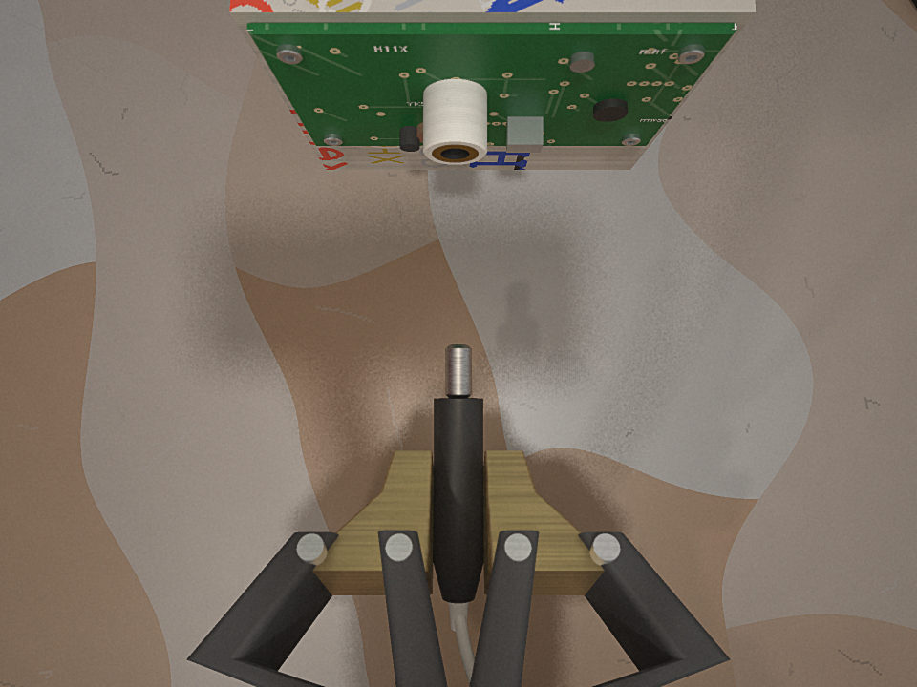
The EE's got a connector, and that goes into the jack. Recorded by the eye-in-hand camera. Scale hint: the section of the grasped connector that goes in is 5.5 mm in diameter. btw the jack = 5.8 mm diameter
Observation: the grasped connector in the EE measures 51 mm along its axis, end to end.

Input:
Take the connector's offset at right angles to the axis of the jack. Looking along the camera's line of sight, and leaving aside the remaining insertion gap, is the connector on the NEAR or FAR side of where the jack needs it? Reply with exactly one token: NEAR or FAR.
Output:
FAR
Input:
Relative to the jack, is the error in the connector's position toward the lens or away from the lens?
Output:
Away from the lens
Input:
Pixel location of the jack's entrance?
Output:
(455, 153)
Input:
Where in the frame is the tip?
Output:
(458, 345)
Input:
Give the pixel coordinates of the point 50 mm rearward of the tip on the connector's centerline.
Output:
(458, 593)
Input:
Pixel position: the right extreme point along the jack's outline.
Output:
(469, 153)
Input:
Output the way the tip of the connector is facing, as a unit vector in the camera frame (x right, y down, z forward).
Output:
[0.00, -1.00, 0.07]
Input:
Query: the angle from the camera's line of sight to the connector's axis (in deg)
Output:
86 deg
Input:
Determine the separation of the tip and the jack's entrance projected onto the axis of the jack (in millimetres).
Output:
37.4 mm
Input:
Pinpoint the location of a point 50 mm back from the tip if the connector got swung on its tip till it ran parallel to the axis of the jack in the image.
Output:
(458, 593)
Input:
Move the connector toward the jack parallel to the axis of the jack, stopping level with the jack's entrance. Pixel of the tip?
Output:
(458, 168)
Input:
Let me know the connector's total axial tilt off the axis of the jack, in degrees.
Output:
0 deg
